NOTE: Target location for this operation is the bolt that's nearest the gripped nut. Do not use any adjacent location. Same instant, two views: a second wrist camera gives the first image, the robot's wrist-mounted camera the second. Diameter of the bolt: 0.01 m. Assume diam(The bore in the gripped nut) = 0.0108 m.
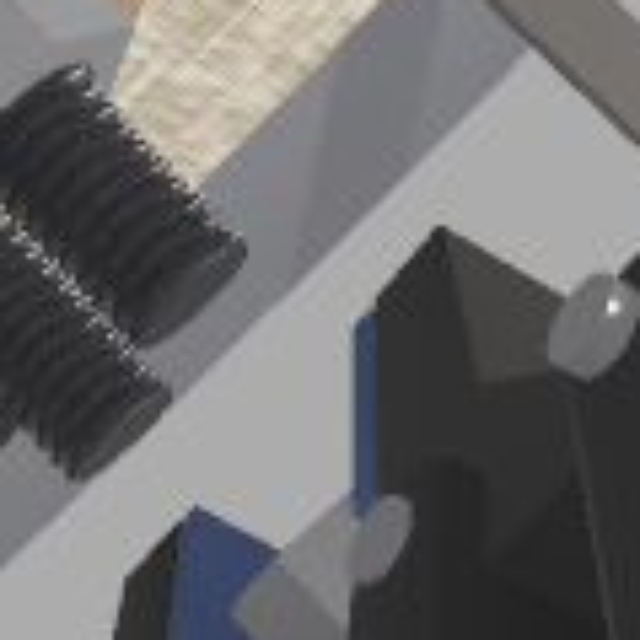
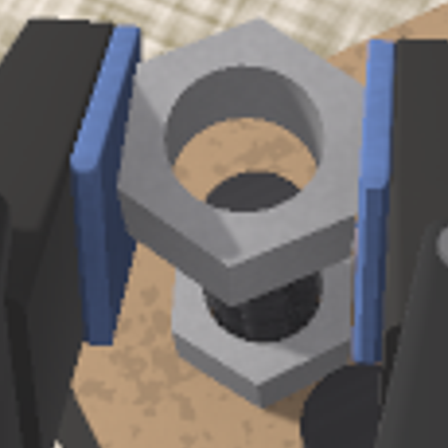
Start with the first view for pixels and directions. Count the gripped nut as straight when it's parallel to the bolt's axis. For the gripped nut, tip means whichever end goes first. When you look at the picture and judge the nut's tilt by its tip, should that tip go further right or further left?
The tip should go further left.

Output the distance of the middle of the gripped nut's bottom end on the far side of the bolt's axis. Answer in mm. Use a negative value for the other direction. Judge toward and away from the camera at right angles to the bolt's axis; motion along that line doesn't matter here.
-2.9

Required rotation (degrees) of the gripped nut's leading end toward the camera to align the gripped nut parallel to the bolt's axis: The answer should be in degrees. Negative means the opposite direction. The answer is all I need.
-1

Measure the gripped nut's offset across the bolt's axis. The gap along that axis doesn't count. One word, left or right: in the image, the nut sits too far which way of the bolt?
left

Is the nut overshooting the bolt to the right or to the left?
left
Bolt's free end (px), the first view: [192, 299]
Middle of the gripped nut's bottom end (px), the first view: [347, 507]
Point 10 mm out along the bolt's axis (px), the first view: [305, 417]
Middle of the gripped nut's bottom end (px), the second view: [245, 186]
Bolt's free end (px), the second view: [255, 223]
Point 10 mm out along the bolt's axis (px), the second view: [250, 174]
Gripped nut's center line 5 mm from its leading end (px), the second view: [244, 158]
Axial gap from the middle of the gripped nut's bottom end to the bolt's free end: 16.0 mm
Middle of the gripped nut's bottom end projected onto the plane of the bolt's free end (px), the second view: [254, 264]
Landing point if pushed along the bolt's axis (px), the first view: [161, 313]
